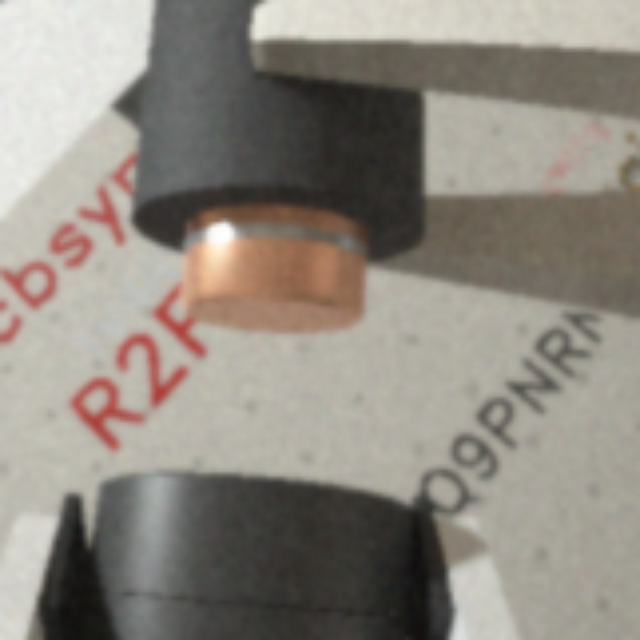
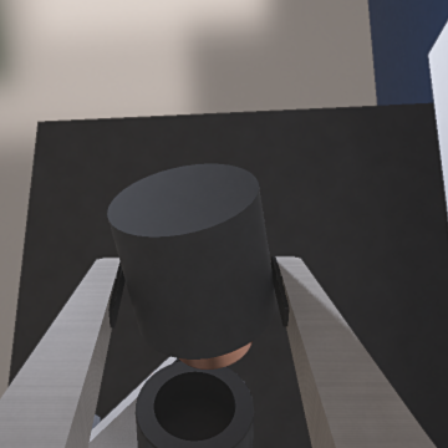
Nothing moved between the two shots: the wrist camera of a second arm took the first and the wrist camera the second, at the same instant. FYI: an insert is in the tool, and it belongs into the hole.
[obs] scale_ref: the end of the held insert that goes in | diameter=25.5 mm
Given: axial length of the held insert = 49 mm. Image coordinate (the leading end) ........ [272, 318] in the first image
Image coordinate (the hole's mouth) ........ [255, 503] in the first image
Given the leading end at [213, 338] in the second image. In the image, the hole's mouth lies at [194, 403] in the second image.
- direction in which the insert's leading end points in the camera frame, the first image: [-0.06, 0.97, -0.25]
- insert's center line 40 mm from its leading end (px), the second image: [189, 225]
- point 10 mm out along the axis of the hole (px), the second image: [194, 380]
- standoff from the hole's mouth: 26.6 mm
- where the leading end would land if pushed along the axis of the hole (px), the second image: [213, 403]
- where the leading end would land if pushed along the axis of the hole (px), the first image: [256, 510]
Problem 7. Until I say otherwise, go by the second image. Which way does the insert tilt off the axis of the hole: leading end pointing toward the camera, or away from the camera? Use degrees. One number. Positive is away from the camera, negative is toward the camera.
-1
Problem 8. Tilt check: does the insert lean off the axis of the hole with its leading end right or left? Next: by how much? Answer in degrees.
right, 10°
